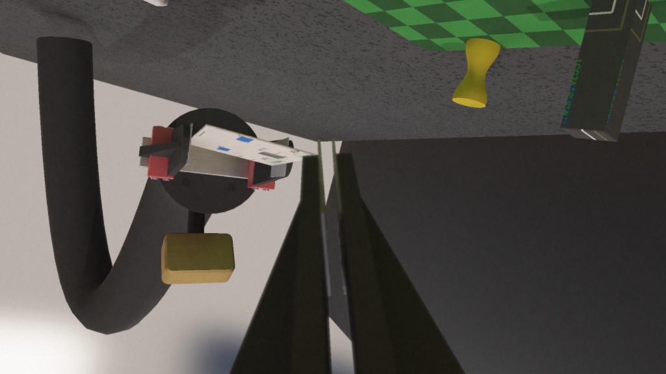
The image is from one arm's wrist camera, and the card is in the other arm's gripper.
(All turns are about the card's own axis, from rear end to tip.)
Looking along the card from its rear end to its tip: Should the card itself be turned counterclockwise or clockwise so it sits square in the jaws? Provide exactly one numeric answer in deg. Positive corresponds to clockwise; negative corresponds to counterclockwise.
7
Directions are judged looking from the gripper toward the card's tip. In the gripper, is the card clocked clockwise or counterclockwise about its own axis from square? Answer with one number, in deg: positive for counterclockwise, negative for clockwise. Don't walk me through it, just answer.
7
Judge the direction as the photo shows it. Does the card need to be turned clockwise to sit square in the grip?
no
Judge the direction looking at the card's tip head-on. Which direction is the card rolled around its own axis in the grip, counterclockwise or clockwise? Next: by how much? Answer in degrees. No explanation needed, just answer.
7 degrees clockwise
